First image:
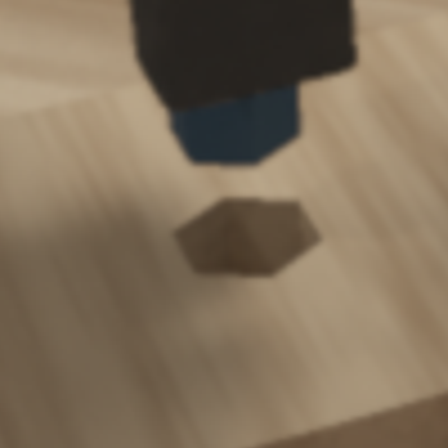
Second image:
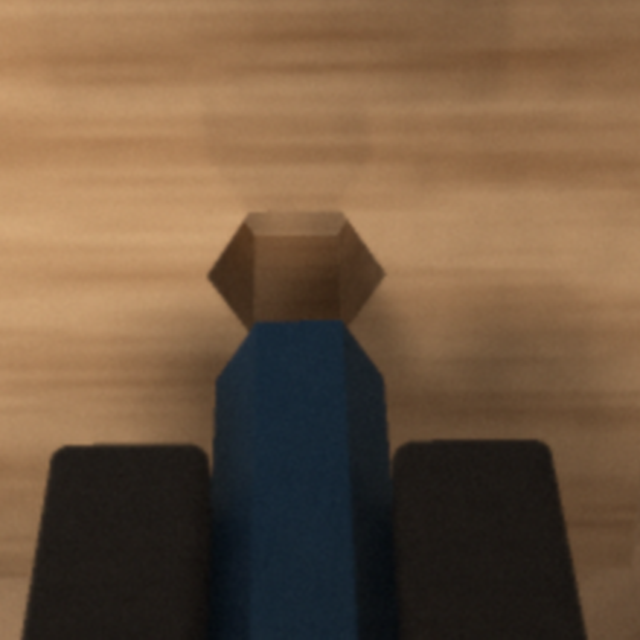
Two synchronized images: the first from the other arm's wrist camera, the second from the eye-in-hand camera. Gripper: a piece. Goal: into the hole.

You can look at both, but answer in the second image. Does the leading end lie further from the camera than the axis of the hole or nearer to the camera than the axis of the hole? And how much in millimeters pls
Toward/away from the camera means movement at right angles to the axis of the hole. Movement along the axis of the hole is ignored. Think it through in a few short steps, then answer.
The second image: leading end at (299, 371), hole at (296, 275)
The first image: leading end at (236, 138), hole at (247, 236)
Let g be the gap along the axis, d the offset away from the second image's camera, and s the offset to the right in the second image
s ≈ 0.2 mm
In the second image it looks 5.9 mm out along the axis: 0.61 g + 0.79 d = 5.9
In the first image it looks 7.5 mm out along the axis: 0.82 g - 0.15 d - 0.56 s = 7.5
Solving: g = 9.3 mm, d = 0.3 mm
Answer: Further, 0.3 mm

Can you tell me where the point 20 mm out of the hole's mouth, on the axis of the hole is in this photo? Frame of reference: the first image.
(226, 17)

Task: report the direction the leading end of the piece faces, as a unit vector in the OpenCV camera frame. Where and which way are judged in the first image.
[-0.01, 0.84, 0.54]

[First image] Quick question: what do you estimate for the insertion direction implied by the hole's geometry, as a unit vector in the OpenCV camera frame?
[-0.01, 0.84, 0.54]

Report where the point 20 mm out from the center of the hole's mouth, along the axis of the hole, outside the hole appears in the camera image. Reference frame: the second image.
(298, 494)

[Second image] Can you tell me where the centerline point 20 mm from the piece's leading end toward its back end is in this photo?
(303, 629)

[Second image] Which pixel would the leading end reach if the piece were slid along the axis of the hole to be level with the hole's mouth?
(298, 277)

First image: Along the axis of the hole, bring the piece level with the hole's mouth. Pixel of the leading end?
(245, 238)

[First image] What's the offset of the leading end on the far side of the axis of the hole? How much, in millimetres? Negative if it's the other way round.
-0.2

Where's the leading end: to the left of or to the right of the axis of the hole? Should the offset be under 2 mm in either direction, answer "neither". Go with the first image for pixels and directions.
neither

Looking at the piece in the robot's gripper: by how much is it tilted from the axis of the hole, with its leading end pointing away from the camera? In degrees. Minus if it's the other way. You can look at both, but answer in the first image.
0
